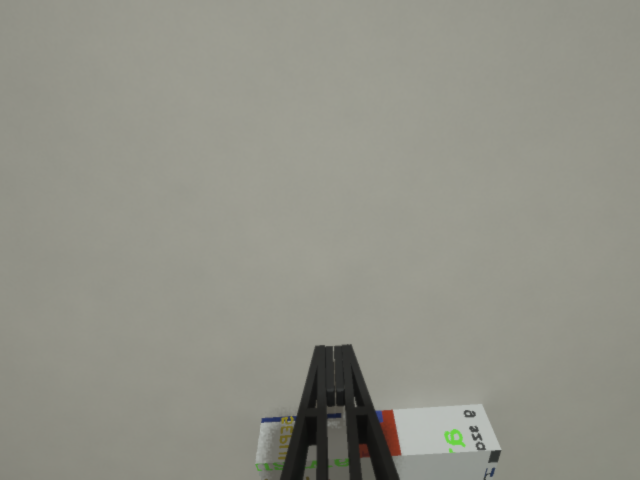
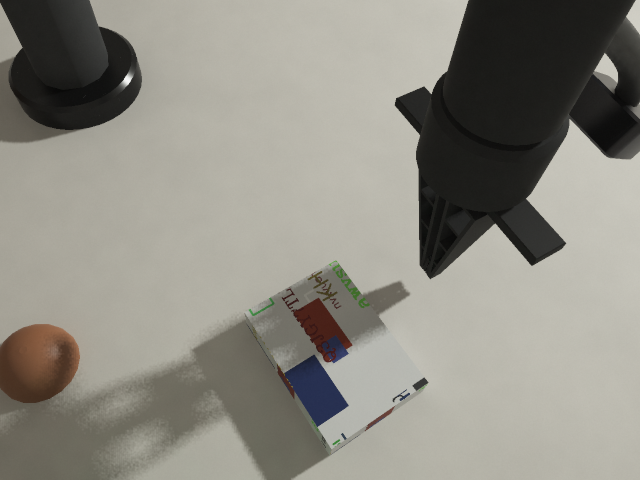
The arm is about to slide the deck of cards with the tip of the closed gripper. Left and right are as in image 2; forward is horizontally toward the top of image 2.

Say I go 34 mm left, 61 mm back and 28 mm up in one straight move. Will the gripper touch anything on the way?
No
